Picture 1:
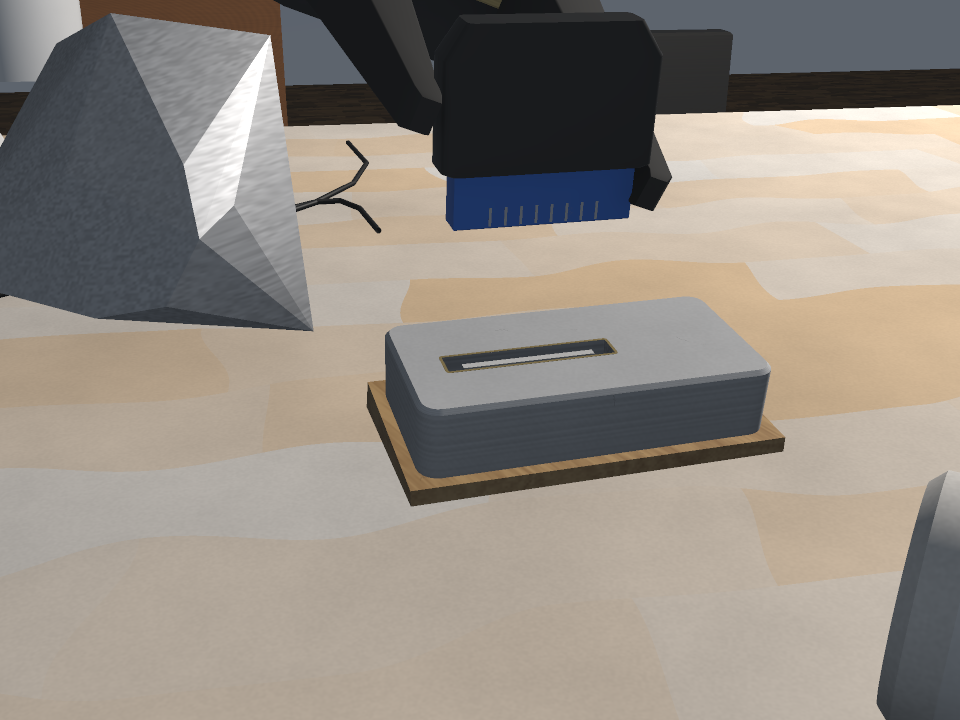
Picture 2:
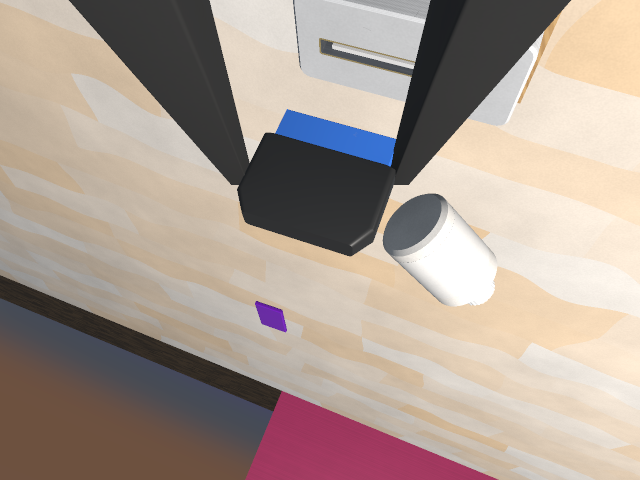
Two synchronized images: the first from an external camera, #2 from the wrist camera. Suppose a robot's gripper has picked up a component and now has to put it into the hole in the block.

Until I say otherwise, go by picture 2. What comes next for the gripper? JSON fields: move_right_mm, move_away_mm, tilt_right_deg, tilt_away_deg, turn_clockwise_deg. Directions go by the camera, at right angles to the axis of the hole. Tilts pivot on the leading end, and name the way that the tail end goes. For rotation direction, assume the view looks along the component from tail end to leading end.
{"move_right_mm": -0.1, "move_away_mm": 0.1, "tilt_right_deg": 0, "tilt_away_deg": 0, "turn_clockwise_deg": 0}
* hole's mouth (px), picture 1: x=529, y=355
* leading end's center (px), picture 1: x=538, y=219
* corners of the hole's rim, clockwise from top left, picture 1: x=441, y=357, x=604, y=339, x=615, y=352, x=448, y=371
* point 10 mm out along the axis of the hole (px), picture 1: x=532, y=310
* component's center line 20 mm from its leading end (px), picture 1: x=545, y=113
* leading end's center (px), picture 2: x=341, y=129
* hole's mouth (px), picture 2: x=372, y=58
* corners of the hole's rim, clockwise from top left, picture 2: x=320, y=39, x=426, y=65, x=423, y=78, x=321, y=52
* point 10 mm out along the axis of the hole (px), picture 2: x=361, y=82
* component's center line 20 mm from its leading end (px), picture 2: x=318, y=184
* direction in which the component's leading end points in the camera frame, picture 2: [0.35, -0.85, 0.39]
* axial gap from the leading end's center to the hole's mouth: 28.7 mm
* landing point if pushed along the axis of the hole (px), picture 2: x=372, y=58
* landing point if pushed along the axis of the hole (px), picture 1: x=529, y=355
